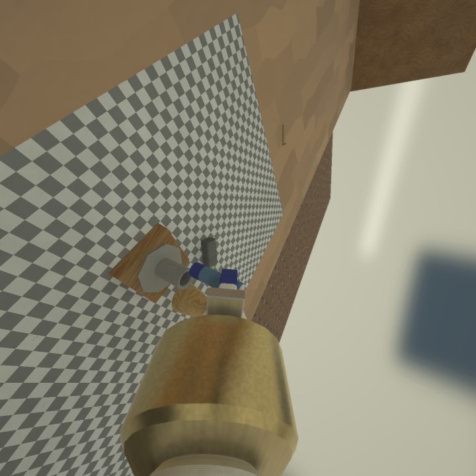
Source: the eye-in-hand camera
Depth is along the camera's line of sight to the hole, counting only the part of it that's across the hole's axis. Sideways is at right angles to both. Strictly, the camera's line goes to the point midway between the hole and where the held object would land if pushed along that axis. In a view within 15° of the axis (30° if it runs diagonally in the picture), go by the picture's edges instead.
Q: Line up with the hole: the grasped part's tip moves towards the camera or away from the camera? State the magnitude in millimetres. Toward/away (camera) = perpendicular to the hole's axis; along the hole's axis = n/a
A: away, 12.5 mm
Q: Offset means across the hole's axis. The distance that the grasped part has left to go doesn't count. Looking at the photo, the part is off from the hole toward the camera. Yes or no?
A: Yes
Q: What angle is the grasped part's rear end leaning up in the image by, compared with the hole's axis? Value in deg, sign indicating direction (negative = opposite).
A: 0
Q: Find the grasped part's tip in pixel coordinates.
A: (194, 269)
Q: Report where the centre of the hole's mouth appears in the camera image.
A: (186, 279)
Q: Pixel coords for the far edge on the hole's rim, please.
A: (190, 281)
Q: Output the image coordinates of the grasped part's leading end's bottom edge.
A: (190, 276)
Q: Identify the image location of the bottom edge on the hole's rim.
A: (182, 286)
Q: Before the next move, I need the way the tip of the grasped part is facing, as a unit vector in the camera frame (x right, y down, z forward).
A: [-0.87, -0.30, 0.39]
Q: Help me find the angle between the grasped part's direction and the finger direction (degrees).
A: 61°
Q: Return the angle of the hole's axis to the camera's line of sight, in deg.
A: 57°
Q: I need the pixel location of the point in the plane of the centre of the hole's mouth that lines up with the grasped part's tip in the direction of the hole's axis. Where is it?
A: (186, 265)
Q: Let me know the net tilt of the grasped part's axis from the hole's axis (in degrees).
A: 0°
